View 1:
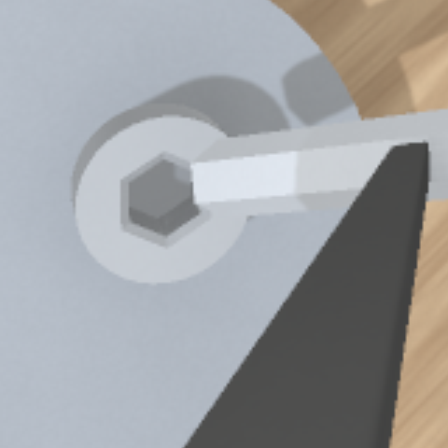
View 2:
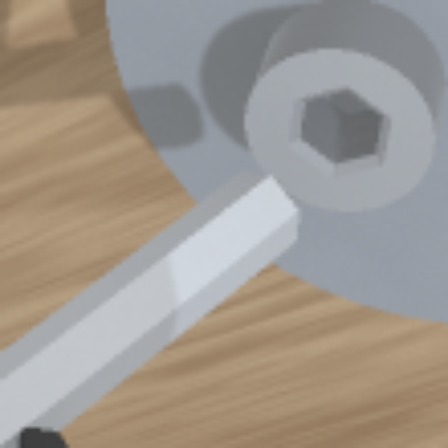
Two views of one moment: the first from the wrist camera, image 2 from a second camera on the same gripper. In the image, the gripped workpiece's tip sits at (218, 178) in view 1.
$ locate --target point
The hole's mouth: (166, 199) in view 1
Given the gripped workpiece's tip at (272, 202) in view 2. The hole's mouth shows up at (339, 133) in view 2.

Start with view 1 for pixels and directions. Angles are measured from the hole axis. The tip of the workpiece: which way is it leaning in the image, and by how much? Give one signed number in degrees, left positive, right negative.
30°

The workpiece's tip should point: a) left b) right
b

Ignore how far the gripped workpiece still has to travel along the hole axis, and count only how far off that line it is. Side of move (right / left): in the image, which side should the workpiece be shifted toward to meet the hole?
Left

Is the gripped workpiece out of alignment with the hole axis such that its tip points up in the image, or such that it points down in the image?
down

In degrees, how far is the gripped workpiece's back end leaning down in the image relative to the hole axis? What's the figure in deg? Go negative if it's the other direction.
-11

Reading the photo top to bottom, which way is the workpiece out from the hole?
Toward the top

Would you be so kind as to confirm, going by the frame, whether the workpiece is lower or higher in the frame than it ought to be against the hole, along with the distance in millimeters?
Higher, 4 mm
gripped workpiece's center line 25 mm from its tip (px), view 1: (371, 162)
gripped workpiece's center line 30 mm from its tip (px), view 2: (48, 377)
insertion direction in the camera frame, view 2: [0.32, -0.56, 0.76]
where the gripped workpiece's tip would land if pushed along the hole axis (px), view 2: (289, 153)
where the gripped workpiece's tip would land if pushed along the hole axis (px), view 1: (207, 163)

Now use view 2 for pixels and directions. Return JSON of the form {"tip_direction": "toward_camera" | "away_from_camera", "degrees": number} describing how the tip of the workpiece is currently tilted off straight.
{"tip_direction": "toward_camera", "degrees": 15}

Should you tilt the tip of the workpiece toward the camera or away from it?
away

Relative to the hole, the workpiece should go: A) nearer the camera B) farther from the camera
A

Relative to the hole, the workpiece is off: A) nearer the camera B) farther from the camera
B
